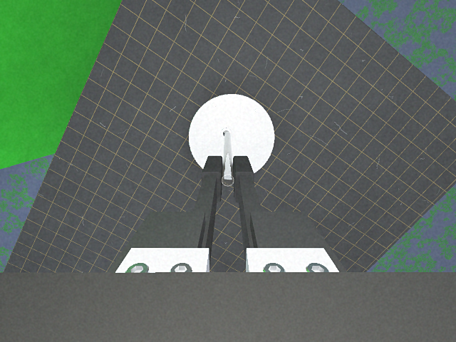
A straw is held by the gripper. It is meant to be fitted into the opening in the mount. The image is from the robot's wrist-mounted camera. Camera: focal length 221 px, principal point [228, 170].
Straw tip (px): [227, 134]

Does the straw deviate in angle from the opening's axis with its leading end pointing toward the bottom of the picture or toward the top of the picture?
Up

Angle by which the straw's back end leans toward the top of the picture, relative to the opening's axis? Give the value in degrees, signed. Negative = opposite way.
-2.0
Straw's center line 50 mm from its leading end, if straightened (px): [227, 141]
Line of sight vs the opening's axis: 7.5°
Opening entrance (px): [226, 133]
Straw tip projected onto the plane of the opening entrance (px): [227, 133]
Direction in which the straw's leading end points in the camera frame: [-0.01, -0.32, 0.95]

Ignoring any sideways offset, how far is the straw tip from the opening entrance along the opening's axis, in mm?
Can't tell exactly when looking along the axis: about 0 to 26 mm. A side view would help.

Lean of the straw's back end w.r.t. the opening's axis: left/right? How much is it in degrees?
Right, 0.1°
